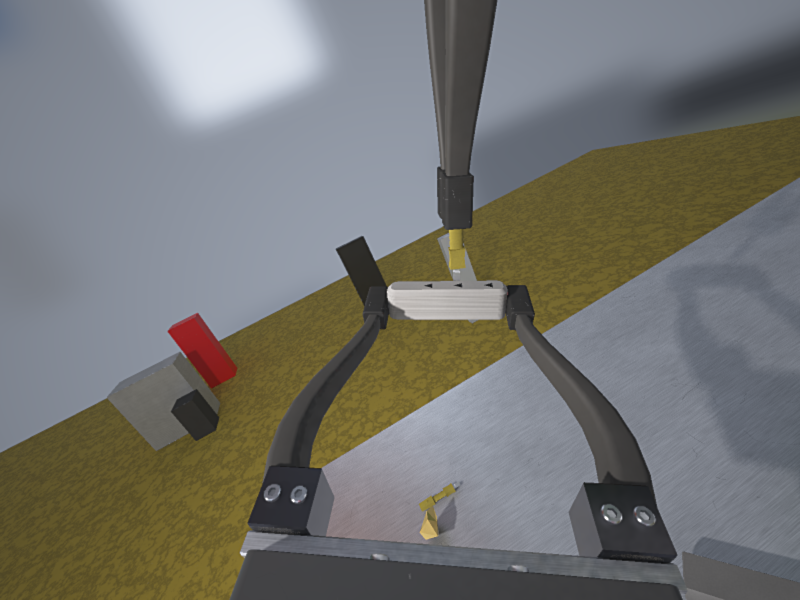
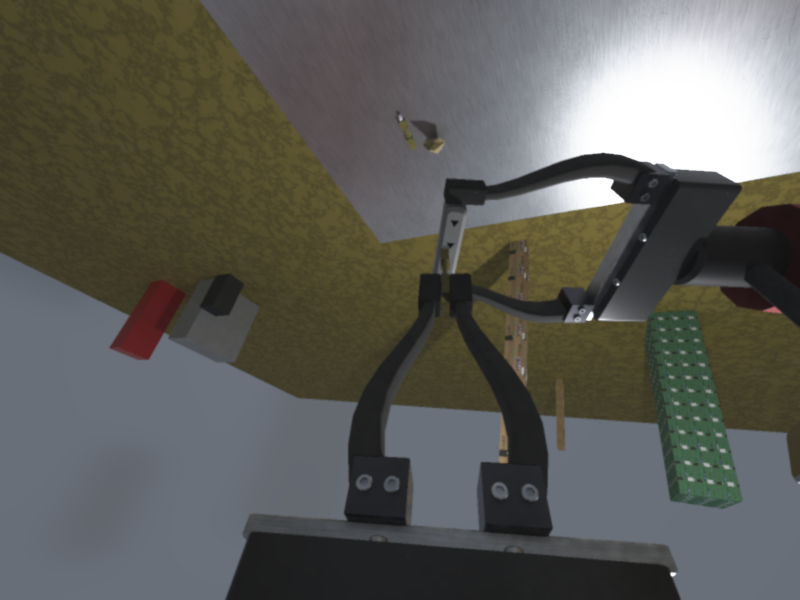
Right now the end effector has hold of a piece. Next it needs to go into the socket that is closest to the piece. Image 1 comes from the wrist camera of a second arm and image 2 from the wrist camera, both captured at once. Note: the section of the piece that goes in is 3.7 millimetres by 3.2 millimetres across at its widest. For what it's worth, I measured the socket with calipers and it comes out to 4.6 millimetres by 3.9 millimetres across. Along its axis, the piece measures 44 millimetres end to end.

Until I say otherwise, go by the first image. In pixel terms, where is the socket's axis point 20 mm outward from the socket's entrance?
(459, 247)
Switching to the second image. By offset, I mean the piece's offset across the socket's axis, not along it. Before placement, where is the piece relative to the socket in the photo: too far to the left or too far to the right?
It's too far to the left.
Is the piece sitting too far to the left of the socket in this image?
Yes
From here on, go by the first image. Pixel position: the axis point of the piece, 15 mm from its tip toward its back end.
(456, 252)
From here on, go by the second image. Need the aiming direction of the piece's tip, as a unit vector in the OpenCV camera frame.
[0.08, -0.68, 0.73]
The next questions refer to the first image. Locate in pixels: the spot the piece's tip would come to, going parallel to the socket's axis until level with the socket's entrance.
(457, 282)
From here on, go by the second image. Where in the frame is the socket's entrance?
(450, 245)
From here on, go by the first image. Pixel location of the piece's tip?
(457, 279)
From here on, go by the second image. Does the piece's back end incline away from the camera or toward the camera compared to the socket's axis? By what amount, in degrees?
2° away
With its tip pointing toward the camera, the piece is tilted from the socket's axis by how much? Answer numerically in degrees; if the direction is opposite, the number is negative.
2
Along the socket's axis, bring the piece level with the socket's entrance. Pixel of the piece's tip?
(444, 245)
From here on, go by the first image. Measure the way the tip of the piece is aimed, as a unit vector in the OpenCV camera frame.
[0.10, 0.85, 0.51]
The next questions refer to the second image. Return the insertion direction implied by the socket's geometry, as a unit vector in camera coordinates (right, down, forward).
[0.09, -0.65, 0.75]
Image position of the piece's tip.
(444, 246)
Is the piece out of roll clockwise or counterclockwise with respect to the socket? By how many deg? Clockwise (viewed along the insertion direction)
Hard to tell from this view: somewhere between 4° clockwise and 33° counterclockwise. I'd look again from closer, or from another side.
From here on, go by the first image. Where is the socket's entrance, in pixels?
(459, 285)
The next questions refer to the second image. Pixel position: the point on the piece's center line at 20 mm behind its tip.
(445, 267)
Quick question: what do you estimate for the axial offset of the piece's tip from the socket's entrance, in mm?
1.3
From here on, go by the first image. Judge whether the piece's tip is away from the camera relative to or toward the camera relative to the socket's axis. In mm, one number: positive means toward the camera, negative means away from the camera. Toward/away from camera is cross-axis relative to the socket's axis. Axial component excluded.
-3.2
